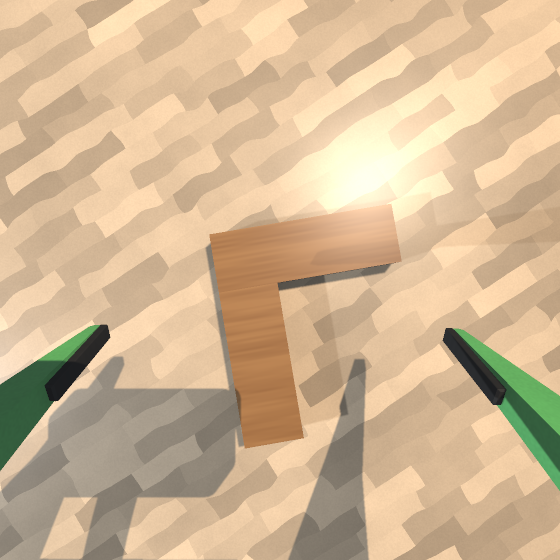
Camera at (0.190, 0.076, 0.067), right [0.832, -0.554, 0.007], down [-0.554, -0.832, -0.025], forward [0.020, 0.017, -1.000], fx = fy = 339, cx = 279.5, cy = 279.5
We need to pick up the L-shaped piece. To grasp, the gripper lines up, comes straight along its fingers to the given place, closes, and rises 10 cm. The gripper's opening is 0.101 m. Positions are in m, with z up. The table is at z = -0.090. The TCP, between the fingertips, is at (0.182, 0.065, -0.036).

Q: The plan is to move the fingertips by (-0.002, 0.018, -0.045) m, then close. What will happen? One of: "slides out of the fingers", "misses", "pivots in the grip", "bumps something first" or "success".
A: success

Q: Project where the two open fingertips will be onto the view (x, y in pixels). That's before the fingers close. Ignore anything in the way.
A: (135, 286) and (366, 288)

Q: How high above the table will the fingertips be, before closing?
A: 0.008 m

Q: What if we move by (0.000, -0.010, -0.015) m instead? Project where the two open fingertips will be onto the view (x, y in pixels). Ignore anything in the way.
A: (146, 348) and (437, 351)

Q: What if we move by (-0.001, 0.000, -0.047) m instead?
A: (161, 318) and (389, 320)

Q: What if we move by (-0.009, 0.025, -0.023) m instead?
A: (83, 280) and (355, 283)

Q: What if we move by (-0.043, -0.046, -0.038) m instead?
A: (128, 471) and (375, 473)

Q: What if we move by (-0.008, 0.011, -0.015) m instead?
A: (94, 310) and (384, 313)
